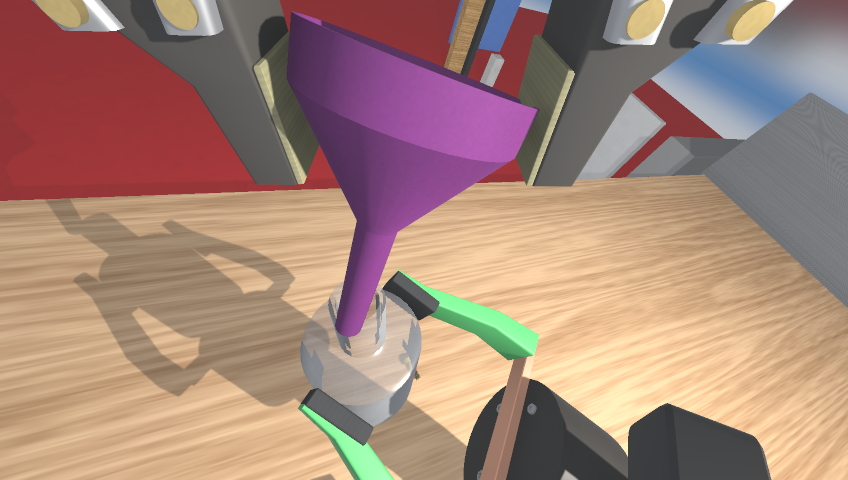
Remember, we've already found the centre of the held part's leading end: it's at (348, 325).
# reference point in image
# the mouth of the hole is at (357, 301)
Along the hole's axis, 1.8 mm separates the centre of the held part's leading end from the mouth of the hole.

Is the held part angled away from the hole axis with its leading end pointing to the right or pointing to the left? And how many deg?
left, 17°
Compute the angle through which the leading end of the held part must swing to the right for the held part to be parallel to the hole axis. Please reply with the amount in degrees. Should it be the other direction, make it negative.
17
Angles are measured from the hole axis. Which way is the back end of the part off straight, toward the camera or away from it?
Away from the camera, by 11°.
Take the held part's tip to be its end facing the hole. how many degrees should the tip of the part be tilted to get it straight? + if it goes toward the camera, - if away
-11°
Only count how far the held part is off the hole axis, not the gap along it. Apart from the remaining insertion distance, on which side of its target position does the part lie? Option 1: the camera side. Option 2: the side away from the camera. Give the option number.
1
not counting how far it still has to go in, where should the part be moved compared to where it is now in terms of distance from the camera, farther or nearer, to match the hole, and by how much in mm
farther, 9.8 mm
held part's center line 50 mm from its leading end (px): (383, 206)
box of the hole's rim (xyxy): [334, 282, 379, 321]
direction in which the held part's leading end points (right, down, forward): [-0.32, 0.79, 0.52]
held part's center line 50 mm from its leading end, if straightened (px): (328, 233)
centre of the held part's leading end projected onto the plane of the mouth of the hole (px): (349, 327)
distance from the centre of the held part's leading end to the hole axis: 10.9 mm
